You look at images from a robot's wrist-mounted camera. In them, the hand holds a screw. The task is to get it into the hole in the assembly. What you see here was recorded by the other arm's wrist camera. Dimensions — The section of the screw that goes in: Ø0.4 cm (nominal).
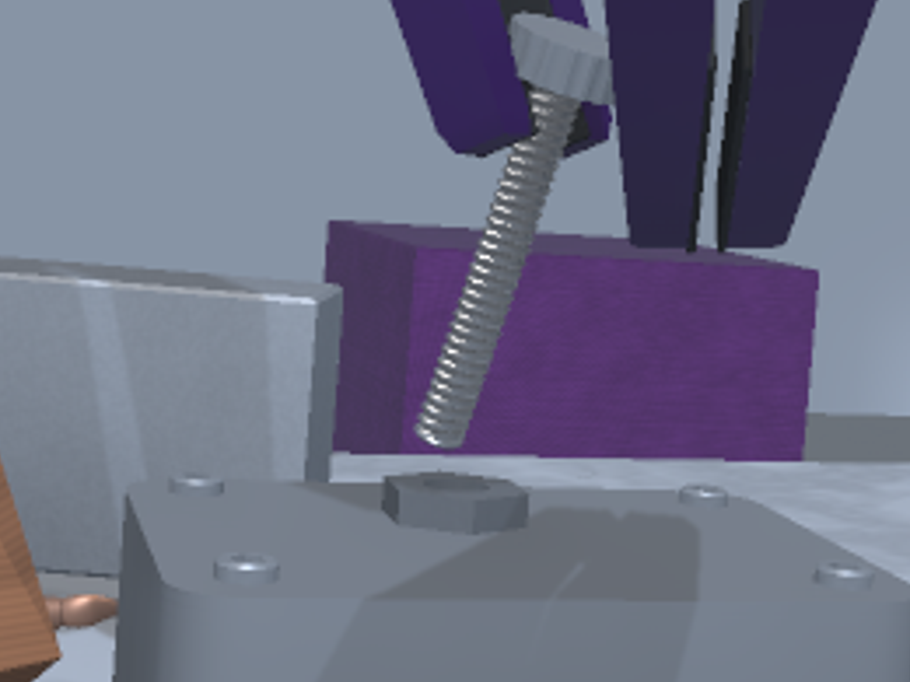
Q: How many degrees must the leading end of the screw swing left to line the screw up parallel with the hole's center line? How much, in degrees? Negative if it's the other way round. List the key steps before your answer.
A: Leading end at (438, 437)
30 mm back along its center line: (563, 73)
If it were straight, that would be at (468, 44)
The difference has a component of 94.8 px right
At about 13.56 px/mm, that's 94.8 / 13.56 = 7.0 mm
Its tail end leans asin(7.0 / 30) = 13° that way, so its leading end points left
=> -13
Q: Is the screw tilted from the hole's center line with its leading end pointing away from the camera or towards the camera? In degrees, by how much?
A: away, 14 degrees
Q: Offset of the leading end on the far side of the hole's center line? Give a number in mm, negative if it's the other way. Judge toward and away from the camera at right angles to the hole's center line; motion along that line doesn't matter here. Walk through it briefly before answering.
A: Leading end at (438, 437), hole at (456, 485)
Gap along the axis ≈ 4.3 mm
Pushed straight in, it lands at (433, 493)
Its miss has a component of 9.5 px towards the camera
Scale that way ≈ 2.39 px/mm
Offset = 9.5 / 2.39 = 4.0 mm
=> -4.0
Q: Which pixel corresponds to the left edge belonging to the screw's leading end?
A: (413, 430)
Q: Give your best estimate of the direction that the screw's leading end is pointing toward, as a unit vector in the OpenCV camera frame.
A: [-0.32, 0.90, 0.28]
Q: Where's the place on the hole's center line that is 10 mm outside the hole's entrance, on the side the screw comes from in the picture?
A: (466, 359)
